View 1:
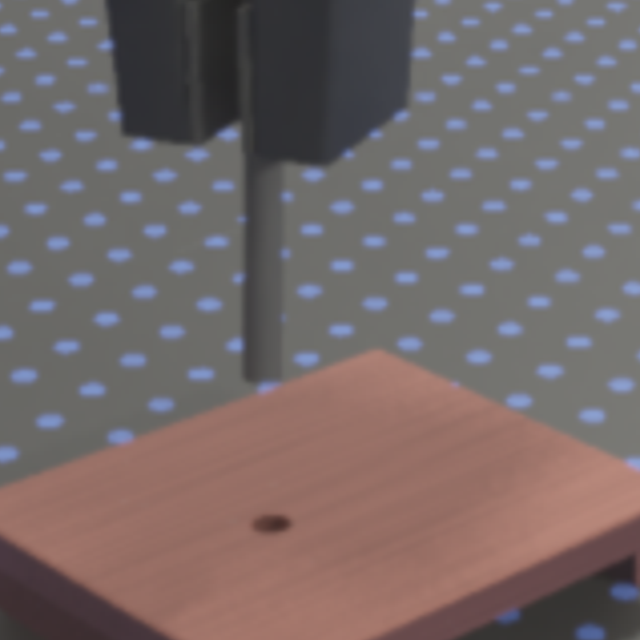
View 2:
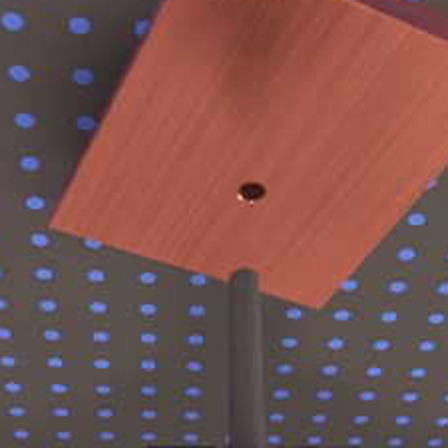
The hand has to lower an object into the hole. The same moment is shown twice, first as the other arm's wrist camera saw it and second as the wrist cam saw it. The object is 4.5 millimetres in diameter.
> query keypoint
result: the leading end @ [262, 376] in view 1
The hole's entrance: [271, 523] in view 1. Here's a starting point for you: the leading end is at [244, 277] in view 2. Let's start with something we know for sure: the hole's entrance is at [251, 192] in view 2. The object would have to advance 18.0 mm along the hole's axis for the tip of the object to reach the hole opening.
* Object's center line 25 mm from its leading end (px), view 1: [263, 167]
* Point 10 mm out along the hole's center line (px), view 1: [268, 445]
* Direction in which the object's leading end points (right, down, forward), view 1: [-0.06, 0.89, 0.46]
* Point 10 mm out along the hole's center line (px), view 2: [251, 239]
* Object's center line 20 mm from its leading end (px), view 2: [246, 407]
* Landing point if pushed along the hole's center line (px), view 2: [246, 188]
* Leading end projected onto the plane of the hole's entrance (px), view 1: [266, 517]
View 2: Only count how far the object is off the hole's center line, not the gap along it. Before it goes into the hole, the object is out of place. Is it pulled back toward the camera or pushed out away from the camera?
Pulled back
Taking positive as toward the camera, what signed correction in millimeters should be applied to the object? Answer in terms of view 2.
-1.0 mm
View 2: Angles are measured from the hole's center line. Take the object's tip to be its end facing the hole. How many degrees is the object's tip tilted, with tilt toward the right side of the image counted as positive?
-2°
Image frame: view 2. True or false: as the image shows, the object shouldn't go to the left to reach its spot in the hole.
True
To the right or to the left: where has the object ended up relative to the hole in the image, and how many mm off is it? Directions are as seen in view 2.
To the left, 1.0 mm
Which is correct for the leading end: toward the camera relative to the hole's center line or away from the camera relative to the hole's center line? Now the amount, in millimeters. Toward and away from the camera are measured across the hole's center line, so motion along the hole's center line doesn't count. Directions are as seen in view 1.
Away, 1.3 mm
